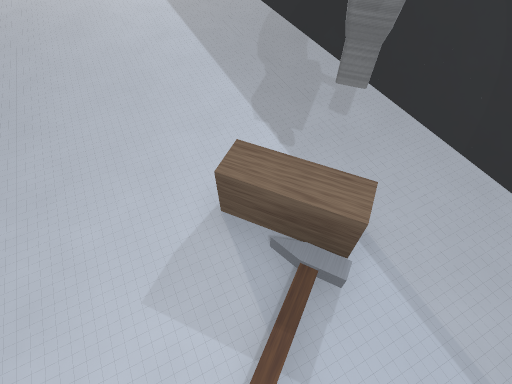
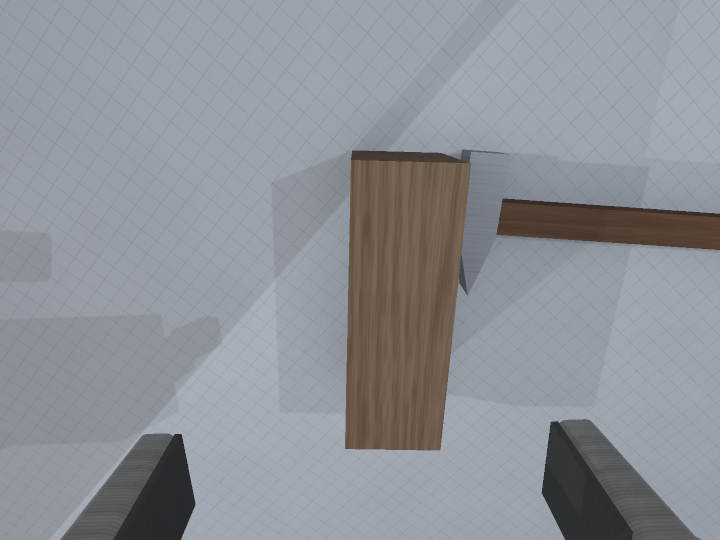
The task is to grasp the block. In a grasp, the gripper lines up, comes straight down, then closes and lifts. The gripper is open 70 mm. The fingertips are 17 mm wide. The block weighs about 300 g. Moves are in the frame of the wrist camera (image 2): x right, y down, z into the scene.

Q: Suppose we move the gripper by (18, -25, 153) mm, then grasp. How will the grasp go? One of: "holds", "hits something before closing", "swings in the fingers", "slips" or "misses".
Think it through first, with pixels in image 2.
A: Open fingertips: (331, 295) and (459, 290)
Their height above the table: 33 mm
Way in: clear.
The fingers overlap it by 36 mm from their tips.
Width at the pads: 50 mm
Once gripped, the pads press on it head-on.
Weight: about 300 g
Center of mass: (394, 294), 1 mm horizontally from the middle of where it's gripped
The pads can hold that.
Answer: holds

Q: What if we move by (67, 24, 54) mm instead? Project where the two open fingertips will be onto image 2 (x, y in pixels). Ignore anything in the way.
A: (464, 468) and (683, 460)
